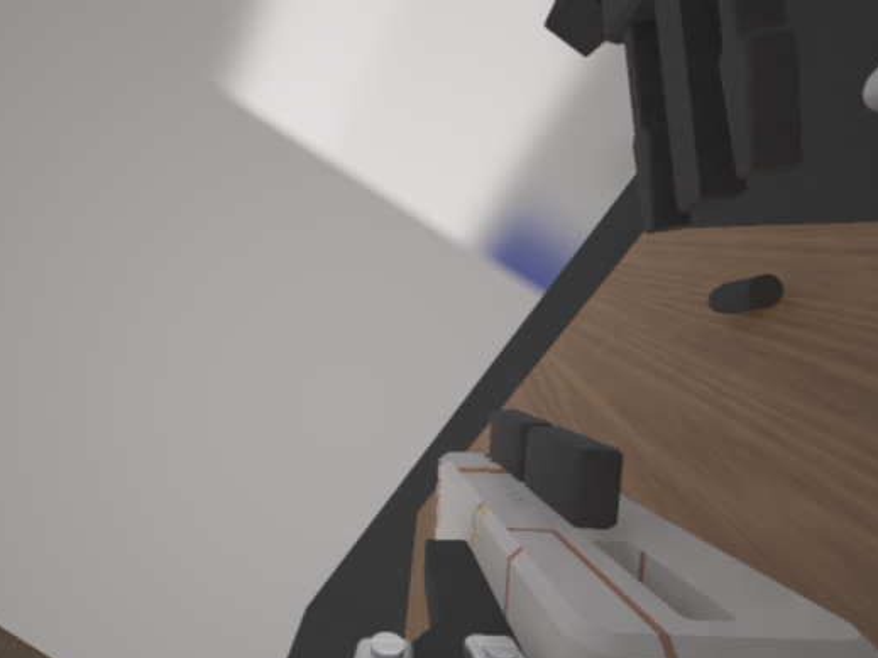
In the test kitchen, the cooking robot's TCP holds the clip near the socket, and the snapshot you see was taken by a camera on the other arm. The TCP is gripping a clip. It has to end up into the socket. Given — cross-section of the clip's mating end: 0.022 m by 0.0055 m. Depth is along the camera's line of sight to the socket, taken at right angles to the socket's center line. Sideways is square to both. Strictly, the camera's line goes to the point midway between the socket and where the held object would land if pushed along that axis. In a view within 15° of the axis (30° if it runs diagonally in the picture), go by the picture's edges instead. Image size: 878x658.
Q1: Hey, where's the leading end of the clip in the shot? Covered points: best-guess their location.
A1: (711, 204)

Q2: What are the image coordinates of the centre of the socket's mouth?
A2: (652, 574)

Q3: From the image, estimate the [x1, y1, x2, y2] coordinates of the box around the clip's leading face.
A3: [644, 162, 805, 234]

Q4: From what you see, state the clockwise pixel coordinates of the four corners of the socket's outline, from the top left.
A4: (589, 540), (629, 541), (742, 621), (685, 620)

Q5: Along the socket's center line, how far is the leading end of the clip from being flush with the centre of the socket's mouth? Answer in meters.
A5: 0.0501 m

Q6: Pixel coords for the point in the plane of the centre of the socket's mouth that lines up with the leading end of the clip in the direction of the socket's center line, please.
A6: (670, 575)

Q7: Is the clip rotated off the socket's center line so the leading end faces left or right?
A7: right

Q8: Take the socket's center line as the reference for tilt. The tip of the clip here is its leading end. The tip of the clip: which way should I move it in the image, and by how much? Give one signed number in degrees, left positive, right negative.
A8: 10°

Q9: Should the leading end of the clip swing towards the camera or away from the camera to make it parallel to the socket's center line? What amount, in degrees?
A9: away, 1 deg
